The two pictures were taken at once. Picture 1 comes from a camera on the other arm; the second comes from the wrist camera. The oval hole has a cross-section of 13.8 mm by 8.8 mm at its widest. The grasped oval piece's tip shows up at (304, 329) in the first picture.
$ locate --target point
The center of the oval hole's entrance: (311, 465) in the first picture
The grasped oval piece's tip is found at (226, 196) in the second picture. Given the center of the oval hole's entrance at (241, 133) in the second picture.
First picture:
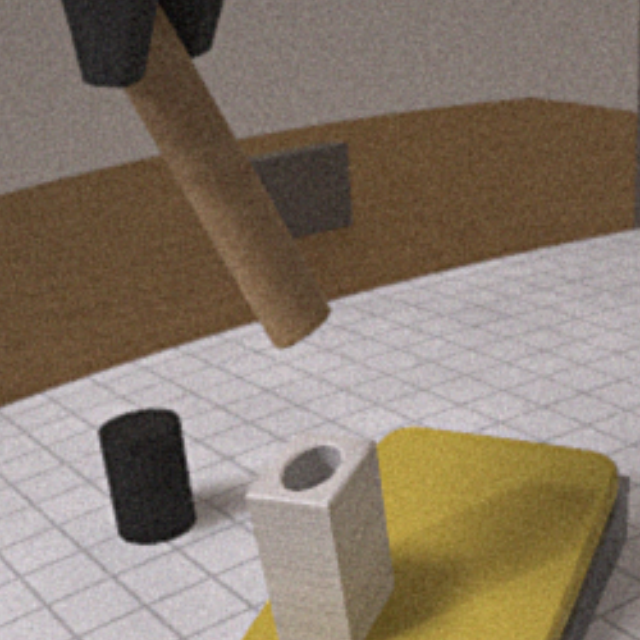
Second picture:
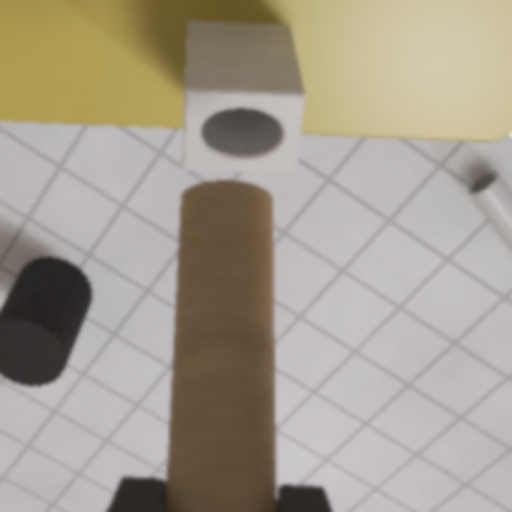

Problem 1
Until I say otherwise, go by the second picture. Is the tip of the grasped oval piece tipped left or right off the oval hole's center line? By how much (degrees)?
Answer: right, 3°

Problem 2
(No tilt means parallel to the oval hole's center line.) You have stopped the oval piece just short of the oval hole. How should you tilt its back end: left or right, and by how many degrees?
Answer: Right, 3°

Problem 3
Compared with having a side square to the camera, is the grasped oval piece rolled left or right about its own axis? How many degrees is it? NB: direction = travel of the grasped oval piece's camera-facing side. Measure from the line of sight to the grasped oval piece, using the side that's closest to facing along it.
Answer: right, 1°

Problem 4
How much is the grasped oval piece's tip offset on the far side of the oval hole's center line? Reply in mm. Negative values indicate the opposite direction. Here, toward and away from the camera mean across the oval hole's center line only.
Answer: -1.4

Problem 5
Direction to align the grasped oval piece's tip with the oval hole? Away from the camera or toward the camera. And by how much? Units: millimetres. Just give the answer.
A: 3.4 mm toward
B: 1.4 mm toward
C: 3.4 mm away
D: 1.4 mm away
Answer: D

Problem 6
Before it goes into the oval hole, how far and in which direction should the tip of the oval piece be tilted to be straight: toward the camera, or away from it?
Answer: 22° away from the camera

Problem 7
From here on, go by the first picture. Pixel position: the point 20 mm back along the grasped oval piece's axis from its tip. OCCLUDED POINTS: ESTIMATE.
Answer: (240, 217)

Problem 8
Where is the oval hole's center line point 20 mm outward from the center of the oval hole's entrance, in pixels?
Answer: (292, 357)

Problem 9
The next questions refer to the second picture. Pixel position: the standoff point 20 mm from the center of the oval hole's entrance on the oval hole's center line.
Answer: (246, 192)

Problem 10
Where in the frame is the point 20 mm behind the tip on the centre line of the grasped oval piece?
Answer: (224, 313)

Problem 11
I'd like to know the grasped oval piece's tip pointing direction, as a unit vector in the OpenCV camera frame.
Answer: [0.04, -0.86, 0.52]

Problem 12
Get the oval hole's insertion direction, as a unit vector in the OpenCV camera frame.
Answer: [0.01, -0.60, 0.80]

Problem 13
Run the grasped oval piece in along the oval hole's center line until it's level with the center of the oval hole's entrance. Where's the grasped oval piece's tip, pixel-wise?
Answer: (224, 126)

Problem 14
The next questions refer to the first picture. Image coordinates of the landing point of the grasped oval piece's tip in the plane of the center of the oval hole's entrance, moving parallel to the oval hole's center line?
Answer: (325, 456)
